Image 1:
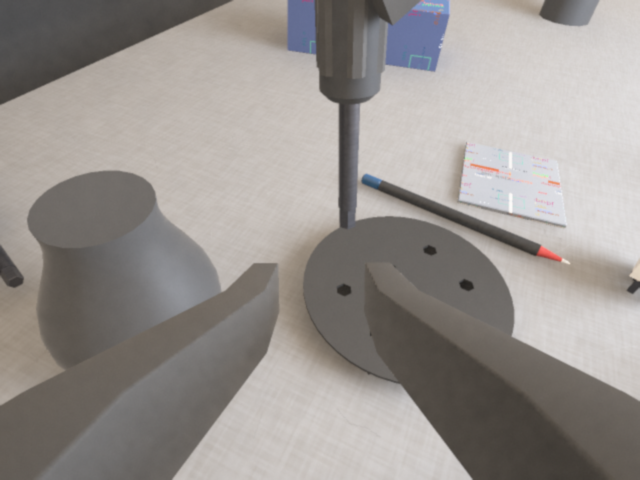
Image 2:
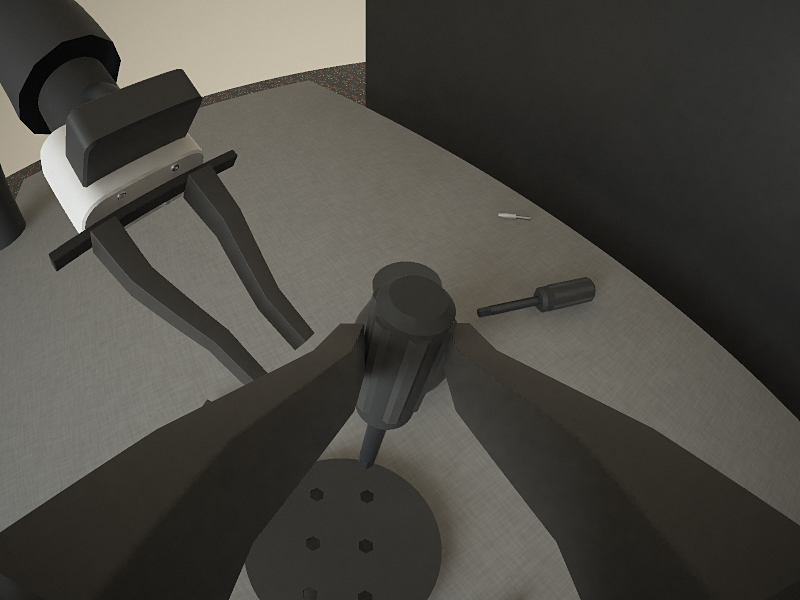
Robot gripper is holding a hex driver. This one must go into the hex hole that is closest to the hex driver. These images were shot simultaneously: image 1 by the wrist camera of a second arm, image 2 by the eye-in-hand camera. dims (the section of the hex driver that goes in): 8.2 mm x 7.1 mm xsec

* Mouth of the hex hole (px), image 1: [344, 289]
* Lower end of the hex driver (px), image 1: [347, 224]
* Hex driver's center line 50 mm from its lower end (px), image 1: [349, 118]
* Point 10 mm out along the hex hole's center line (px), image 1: [345, 278]
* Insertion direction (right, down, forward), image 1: [-0.05, 0.70, 0.71]
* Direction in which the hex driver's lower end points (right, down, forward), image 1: [0.03, 0.79, 0.61]
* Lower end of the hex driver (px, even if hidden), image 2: [365, 462]
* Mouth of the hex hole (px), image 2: [367, 496]
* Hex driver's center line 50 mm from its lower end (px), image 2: [380, 416]
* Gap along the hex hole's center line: 48.8 mm
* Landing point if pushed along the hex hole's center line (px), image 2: [369, 491]
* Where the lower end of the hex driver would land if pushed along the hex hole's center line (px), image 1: [337, 290]
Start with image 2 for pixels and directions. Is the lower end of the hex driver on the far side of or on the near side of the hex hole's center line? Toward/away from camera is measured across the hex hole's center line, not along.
Far side
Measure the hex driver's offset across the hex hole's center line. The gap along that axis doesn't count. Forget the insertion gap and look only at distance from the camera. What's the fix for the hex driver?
Move it toward the camera.
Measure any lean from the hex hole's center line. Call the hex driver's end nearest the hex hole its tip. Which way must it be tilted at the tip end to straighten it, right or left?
right
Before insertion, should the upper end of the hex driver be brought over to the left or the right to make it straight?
left
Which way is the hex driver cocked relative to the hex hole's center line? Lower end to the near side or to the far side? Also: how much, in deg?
Far side, 1°
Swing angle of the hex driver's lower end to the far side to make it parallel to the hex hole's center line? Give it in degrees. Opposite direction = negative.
-1
